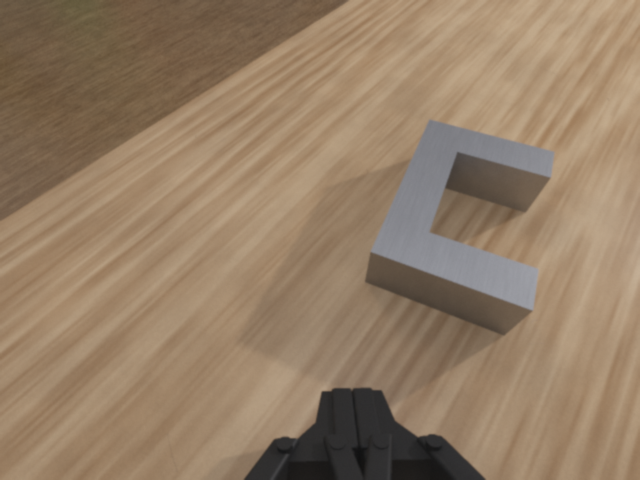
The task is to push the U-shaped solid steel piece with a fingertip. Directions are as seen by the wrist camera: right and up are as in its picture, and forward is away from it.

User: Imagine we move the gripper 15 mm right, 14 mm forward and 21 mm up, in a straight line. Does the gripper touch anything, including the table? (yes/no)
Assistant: no
